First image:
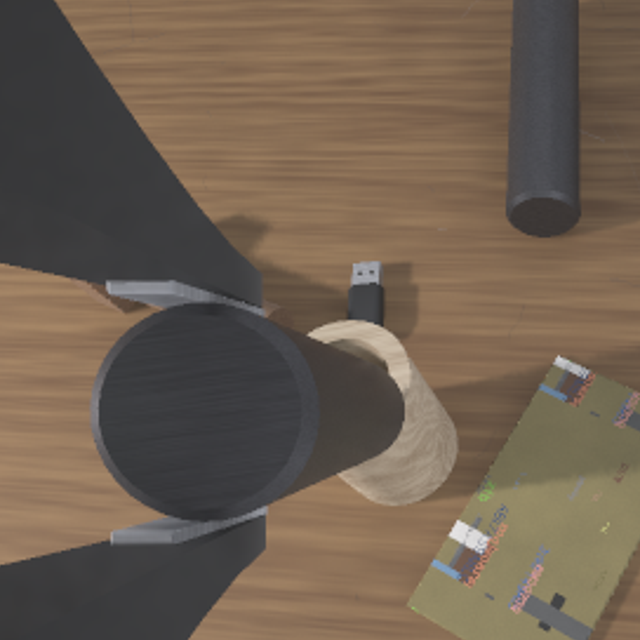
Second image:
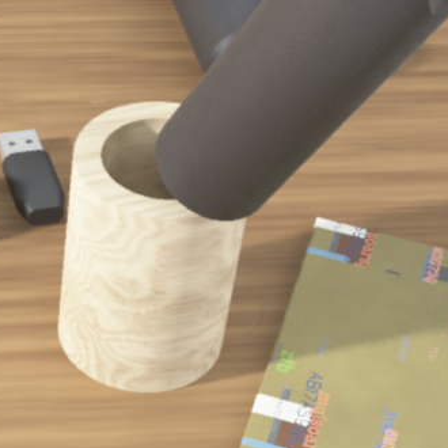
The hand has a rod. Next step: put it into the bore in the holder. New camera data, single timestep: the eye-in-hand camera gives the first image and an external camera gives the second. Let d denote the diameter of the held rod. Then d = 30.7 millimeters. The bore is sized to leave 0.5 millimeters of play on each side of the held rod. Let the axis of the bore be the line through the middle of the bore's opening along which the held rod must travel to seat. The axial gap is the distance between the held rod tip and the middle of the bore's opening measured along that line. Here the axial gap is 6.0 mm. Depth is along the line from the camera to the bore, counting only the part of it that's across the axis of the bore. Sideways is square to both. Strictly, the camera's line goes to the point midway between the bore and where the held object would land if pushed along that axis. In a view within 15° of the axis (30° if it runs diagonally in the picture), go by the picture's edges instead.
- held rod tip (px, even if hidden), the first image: x=353, y=410
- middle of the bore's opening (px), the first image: x=340, y=383
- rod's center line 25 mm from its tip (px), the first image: x=338, y=410
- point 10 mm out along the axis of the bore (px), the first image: x=327, y=369
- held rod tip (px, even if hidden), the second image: x=210, y=168
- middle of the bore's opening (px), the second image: x=164, y=158
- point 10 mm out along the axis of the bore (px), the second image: x=168, y=126
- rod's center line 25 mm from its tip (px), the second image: x=255, y=117
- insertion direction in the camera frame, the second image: [-0.02, 0.68, 0.73]
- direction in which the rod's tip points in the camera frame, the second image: [-0.29, 0.36, 0.89]
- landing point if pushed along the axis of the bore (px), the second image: x=207, y=186
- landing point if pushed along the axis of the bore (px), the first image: x=360, y=418
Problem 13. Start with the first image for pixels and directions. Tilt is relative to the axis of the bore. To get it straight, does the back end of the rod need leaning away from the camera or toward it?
Away from the camera
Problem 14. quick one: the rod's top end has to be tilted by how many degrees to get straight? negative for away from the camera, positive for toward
-25°
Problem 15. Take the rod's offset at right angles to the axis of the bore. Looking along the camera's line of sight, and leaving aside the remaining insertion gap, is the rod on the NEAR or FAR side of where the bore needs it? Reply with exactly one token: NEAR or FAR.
NEAR
